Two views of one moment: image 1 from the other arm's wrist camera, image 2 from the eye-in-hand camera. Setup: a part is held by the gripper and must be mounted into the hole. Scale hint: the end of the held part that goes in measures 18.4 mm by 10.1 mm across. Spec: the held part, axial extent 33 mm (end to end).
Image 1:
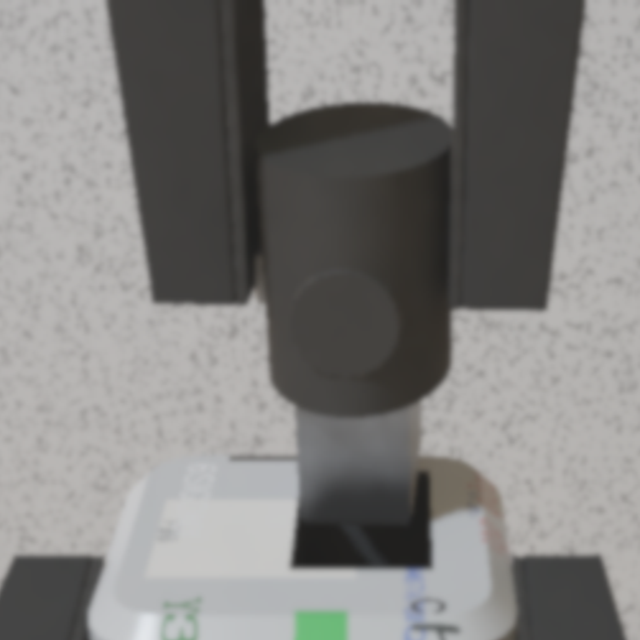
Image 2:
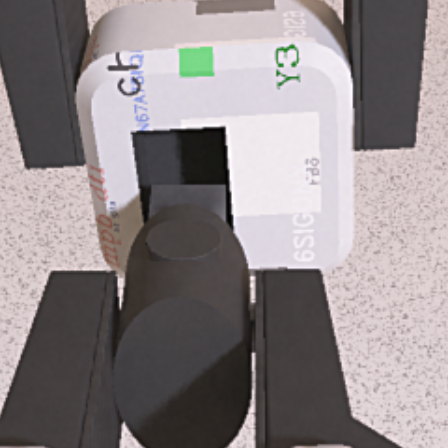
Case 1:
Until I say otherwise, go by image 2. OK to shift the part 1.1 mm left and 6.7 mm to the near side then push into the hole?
Not yet. Twist the part 4° counterclockwise, as seen from its tail end. Then make that move, and slide it straight in.

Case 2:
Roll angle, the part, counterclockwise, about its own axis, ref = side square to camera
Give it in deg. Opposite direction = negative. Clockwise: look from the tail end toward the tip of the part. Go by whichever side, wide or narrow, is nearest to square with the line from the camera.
4

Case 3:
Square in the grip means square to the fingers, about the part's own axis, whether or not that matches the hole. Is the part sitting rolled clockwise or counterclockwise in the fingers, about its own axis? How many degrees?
Clockwise, 1°
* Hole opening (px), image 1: x=363, y=517
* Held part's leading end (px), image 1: x=364, y=484
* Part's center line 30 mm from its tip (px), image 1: x=356, y=167
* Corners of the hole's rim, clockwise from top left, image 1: x=300, y=470, x=430, y=470, x=434, y=570, x=288, y=570
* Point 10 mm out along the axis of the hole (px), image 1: x=362, y=416
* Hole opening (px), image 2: x=185, y=196
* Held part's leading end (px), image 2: x=190, y=238
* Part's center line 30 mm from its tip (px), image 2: x=183, y=371
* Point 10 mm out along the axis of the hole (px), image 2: x=182, y=235
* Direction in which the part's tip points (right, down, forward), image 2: [-0.01, -0.62, 0.78]
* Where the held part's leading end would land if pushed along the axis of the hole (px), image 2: x=190, y=237
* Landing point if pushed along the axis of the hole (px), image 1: x=364, y=486

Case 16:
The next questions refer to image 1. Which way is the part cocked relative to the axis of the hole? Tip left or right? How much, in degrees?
Right, 1°
